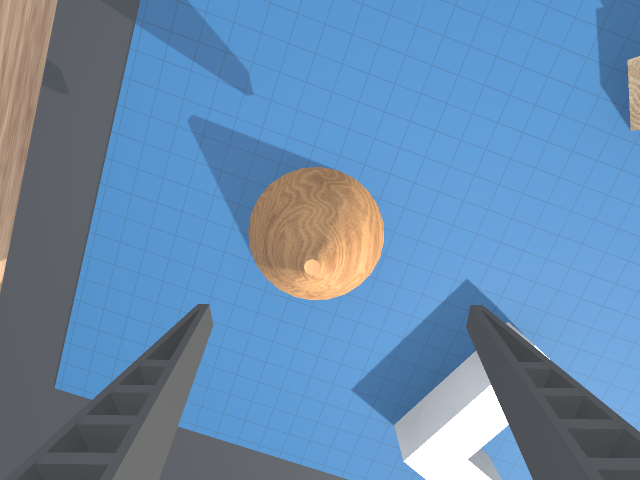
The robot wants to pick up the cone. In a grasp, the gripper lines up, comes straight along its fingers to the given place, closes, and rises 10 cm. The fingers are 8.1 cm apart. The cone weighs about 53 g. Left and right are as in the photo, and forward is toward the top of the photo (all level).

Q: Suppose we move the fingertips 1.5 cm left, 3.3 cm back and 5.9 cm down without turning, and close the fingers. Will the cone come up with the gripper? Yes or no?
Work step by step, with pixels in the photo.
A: Open fingertips: (221, 327) and (385, 327)
Their height above the table: 2.4 cm
Way in: clear.
Between the pads: nothing. They close 1.8 cm to the side of it.
Answer: No

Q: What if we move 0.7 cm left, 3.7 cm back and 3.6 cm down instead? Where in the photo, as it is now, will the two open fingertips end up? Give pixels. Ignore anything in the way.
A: (226, 359) and (413, 360)

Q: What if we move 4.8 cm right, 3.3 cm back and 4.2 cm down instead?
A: (351, 347) and (534, 348)

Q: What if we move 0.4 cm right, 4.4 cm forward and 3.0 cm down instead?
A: (239, 172) and (457, 172)
